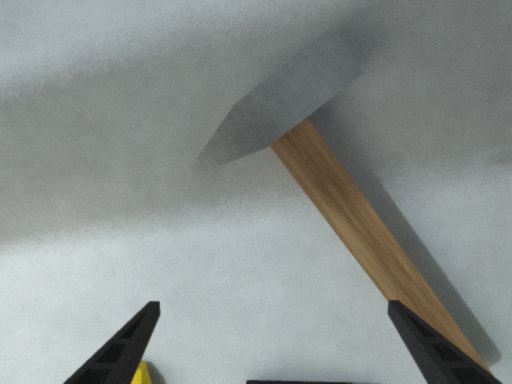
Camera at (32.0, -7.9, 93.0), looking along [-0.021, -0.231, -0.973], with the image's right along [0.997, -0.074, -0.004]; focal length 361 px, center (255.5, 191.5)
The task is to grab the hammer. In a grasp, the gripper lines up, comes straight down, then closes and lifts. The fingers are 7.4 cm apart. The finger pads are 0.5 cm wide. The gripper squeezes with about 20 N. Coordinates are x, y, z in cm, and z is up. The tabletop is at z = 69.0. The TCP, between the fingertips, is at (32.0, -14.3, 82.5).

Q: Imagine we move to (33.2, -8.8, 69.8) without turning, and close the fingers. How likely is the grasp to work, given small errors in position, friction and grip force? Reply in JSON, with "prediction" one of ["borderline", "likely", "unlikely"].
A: {"prediction": "borderline"}
